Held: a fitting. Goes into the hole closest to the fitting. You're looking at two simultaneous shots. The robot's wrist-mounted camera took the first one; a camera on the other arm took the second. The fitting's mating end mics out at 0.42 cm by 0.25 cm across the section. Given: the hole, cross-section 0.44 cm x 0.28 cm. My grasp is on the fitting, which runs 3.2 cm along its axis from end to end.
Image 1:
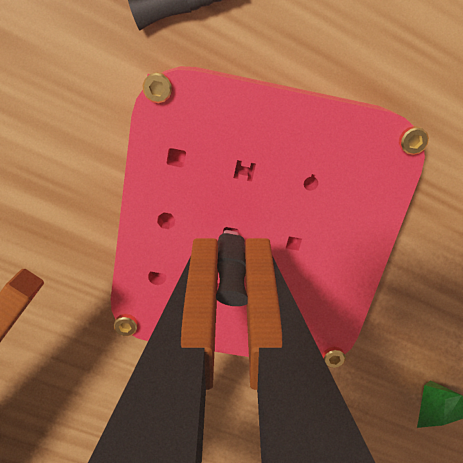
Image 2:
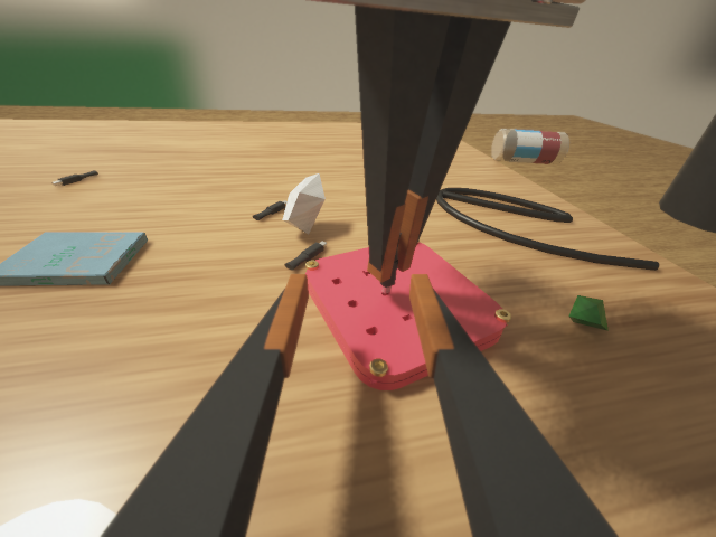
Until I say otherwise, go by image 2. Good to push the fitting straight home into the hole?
Yes. It's lined up and straight, so push it straight in.
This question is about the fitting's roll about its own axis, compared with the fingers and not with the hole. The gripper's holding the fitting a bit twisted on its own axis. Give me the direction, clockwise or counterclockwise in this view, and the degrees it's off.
Clockwise, 12°
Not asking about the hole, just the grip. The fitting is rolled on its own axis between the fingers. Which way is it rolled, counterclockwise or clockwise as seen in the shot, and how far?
Clockwise, 12°
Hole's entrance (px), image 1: (230, 232)
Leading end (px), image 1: (230, 234)
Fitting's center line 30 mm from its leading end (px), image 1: (232, 293)
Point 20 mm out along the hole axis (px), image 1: (232, 267)
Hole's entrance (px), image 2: (386, 293)
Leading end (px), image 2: (386, 291)
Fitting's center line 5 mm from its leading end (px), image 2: (387, 283)
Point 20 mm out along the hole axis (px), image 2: (390, 259)
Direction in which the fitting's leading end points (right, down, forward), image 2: [-0.05, 0.81, 0.59]
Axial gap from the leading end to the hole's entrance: 1 mm
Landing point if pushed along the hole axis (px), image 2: (386, 293)
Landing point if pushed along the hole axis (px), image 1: (230, 232)
